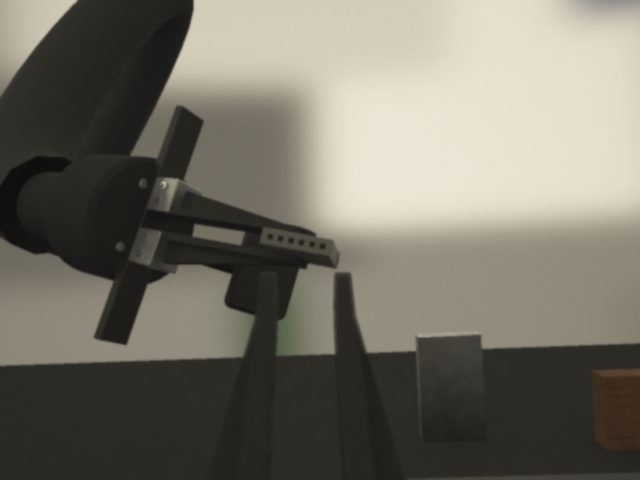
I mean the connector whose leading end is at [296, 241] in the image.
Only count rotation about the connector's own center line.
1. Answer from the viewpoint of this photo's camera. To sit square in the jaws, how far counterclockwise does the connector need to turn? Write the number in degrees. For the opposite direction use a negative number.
-4

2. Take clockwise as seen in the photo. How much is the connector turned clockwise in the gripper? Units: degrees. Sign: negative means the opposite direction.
-4

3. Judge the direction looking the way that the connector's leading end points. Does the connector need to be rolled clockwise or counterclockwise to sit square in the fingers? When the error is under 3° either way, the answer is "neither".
Counterclockwise

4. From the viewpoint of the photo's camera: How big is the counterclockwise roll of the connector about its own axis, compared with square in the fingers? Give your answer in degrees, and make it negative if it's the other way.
+4
